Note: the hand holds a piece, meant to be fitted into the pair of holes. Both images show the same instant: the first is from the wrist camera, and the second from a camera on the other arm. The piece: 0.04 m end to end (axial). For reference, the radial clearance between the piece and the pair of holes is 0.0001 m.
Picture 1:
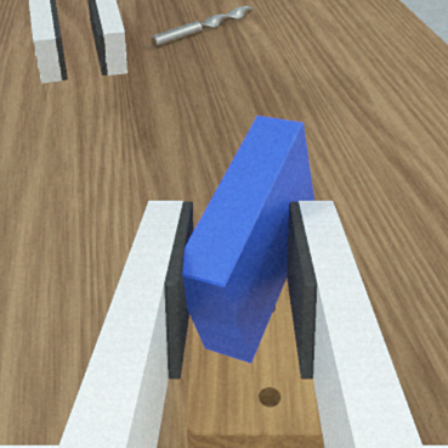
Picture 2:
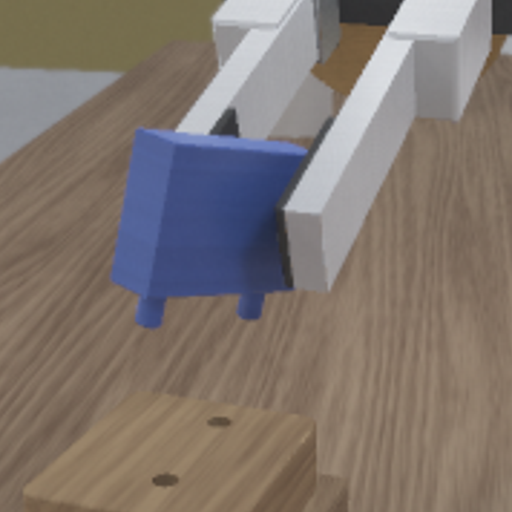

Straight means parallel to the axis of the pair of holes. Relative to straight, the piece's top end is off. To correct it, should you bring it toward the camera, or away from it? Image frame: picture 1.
away
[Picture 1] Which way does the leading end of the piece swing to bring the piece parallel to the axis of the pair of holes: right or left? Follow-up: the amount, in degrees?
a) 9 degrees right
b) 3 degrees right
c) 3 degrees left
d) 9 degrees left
d
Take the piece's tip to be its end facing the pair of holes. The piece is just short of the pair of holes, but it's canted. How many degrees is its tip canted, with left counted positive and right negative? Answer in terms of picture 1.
-9°
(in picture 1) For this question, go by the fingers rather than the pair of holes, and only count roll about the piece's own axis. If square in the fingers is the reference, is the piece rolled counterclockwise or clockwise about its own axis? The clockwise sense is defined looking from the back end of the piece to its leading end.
clockwise
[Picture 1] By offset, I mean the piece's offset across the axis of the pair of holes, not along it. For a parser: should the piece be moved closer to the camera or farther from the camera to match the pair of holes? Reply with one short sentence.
It should be moved farther from the camera.
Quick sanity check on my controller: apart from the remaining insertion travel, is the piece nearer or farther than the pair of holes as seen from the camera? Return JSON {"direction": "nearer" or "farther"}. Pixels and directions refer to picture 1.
{"direction": "nearer"}
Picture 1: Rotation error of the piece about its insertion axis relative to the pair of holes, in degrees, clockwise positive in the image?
+24
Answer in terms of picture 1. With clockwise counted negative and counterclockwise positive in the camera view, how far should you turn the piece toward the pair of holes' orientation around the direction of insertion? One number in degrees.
+24°
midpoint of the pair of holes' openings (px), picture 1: [267, 349]
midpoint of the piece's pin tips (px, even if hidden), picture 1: [269, 291]
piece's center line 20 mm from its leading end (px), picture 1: [256, 245]
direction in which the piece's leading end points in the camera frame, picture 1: [0.17, 0.69, 0.71]
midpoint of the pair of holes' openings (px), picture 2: [193, 449]
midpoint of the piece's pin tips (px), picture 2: [200, 321]
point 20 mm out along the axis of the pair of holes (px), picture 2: [190, 369]
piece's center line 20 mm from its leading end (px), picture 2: [217, 233]
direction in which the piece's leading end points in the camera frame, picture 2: [-0.24, 0.90, 0.36]
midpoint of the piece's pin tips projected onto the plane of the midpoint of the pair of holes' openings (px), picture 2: [204, 441]
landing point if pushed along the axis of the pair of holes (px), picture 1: [266, 363]
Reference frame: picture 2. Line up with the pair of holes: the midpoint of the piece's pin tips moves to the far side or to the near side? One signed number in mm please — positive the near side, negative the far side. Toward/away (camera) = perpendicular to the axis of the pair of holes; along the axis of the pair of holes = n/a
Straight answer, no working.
4.2
